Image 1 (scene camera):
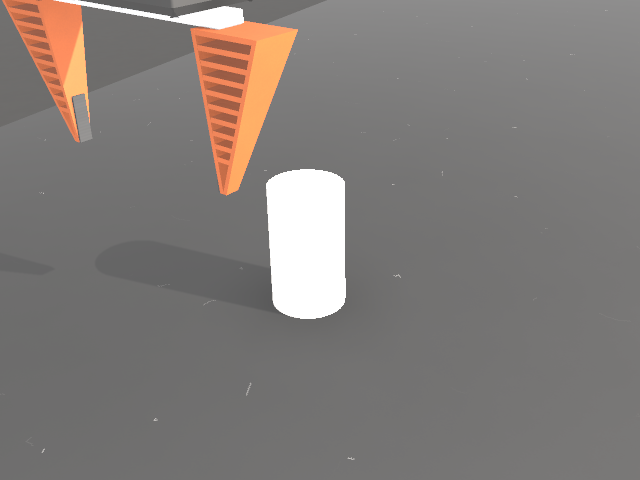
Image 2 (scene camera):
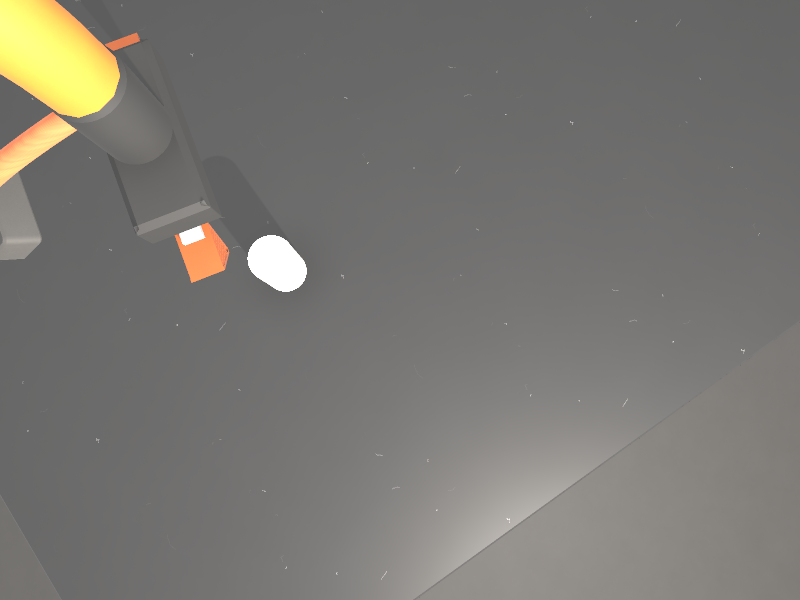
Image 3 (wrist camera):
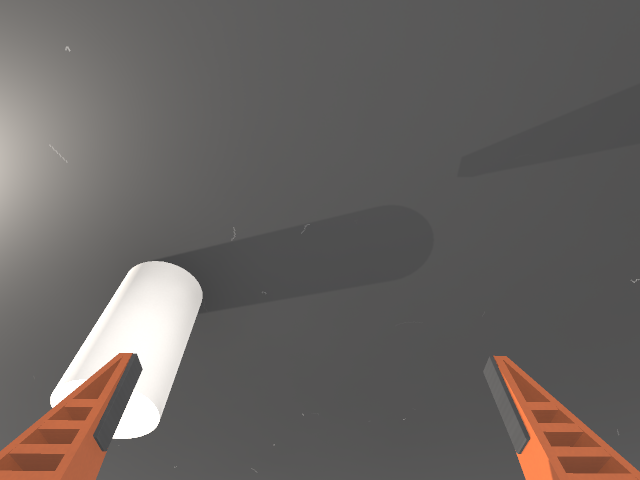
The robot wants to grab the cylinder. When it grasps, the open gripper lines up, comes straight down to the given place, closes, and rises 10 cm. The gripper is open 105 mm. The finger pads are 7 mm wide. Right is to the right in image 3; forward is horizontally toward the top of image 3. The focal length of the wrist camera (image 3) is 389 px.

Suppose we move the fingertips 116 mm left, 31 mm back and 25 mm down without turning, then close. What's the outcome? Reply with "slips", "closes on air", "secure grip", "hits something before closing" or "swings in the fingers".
hits something before closing
